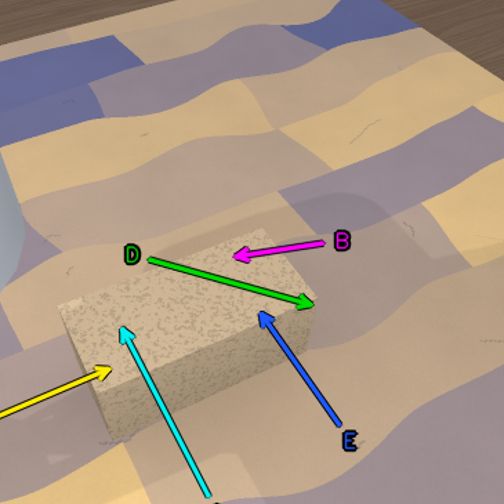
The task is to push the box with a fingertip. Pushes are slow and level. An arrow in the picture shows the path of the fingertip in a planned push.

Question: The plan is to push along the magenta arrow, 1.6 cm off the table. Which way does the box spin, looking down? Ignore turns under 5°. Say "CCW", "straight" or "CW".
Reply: CCW
